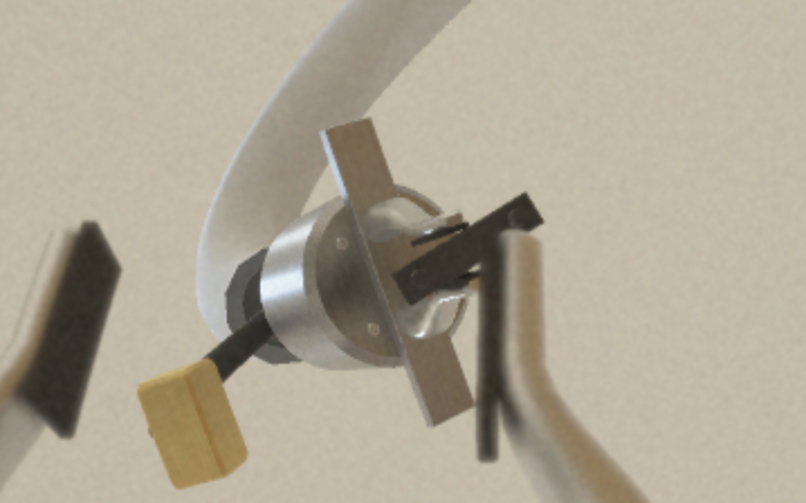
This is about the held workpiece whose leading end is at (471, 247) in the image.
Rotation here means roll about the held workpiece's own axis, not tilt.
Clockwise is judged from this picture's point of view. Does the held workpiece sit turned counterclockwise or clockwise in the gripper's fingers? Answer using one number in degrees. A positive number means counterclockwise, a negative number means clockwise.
12

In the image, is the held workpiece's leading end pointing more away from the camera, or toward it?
Toward

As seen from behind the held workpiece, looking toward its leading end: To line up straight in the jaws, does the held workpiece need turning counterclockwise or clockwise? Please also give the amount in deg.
12° counterclockwise
